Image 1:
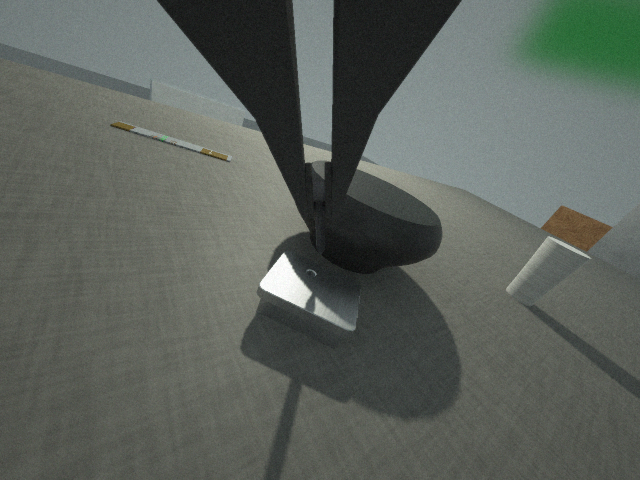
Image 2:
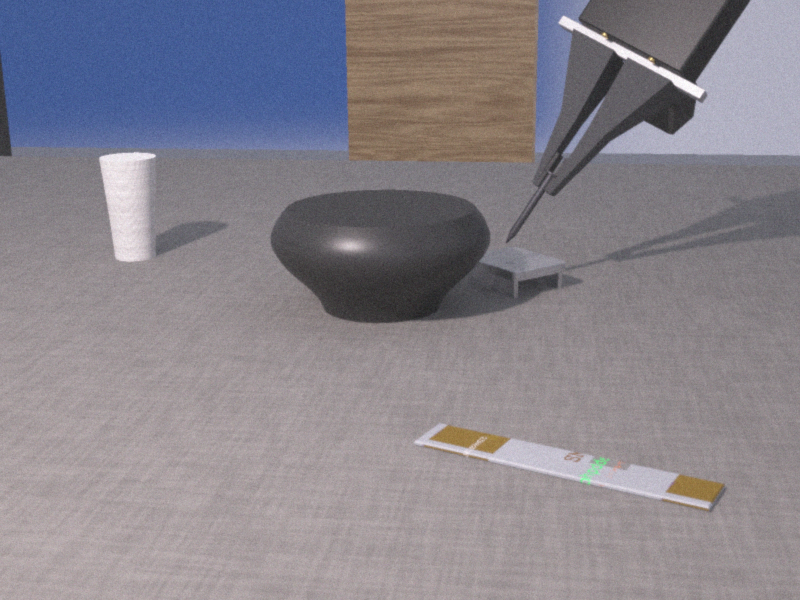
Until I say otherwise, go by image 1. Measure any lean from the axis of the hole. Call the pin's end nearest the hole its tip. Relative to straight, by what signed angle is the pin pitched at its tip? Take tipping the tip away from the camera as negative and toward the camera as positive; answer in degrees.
-32.1°

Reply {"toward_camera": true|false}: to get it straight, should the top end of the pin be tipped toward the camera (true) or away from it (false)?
{"toward_camera": false}

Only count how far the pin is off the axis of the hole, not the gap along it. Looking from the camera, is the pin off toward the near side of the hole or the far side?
Far side

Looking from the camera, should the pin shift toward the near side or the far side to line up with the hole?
Near side

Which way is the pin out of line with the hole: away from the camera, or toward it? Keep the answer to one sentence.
It is out of line away from the camera.

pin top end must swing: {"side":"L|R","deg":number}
{"side":"R","deg":13.1}

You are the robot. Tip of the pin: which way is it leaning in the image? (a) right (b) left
a

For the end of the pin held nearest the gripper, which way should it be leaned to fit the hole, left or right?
right
